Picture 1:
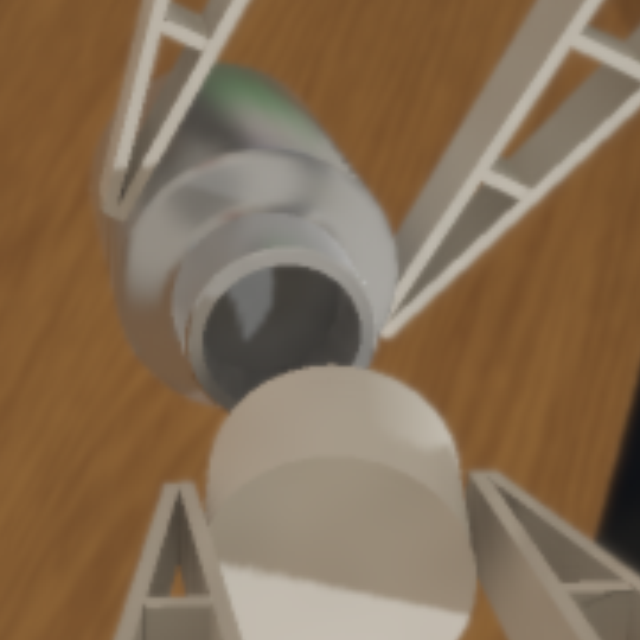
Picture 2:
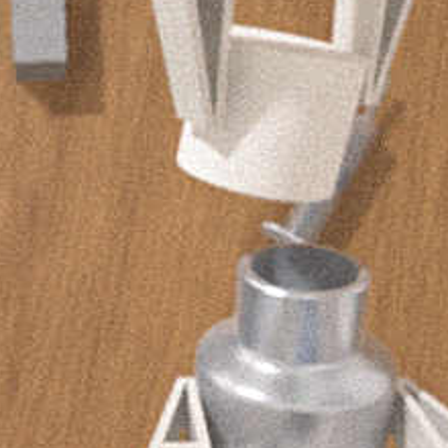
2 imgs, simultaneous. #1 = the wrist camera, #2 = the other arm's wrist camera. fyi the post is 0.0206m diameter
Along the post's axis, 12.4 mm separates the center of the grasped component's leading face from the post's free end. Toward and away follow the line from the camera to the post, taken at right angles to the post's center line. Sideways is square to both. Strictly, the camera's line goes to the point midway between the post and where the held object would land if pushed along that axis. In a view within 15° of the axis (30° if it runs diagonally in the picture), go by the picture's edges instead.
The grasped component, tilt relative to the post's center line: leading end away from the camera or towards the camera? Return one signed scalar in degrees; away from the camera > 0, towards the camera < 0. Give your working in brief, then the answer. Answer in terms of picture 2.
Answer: If it were straight, the grasped component would be seen about 70° from end-on
It's seen about 76° from end-on
Its tail end leans 76 - 70 = 6° away from the camera, so its leading end points towards the camera
So: -6

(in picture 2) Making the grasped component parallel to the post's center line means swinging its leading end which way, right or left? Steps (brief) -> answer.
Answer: Leading end at (254, 176)
20 mm back along its center line: (284, 50)
If it were straight, that would be at (263, 50)
The difference has a component of 21.3 px right
At about 6.73 px/mm, that's 21.3 / 6.73 = 3.2 mm
Its tail end leans asin(3.2 / 20) = 9° that way, so its leading end points left
So: Right

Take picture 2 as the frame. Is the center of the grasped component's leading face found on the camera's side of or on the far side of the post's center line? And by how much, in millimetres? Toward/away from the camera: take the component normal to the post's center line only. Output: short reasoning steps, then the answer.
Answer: Picture 2: leading end at (254, 176), post at (304, 267)
Picture 1: leading end at (332, 476), post at (281, 339)
Let g be the gap along the axis, d the offset away from picture 2's camera, and s the offset to the right in picture 2
s ≈ -8.9 mm
In picture 2 it looks 13.6 mm out along the axis: 0.91 g + 0.42 d + 0.01 s = 13.6
In picture 1 it looks -1.1 mm across the axis (right is positive): -0.89 d - 0.46 s = -1.1
Solving: g = 12.3 mm, d = 5.8 mm
So: Far side, 5.8 mm

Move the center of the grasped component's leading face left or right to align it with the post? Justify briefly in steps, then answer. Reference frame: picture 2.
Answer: Leading end at (254, 176), post at (304, 267)
Gap along the axis ≈ 12.4 mm
Pushed straight on, it lands at (248, 247)
Its miss has a component of 56.7 px left
Scale that way ≈ 6.34 px/mm
Offset = 56.7 / 6.34 = 8.9 mm
So: Right
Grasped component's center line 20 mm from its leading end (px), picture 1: (334, 573)
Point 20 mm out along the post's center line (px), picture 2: (316, 145)
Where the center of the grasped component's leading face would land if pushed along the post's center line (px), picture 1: (309, 423)
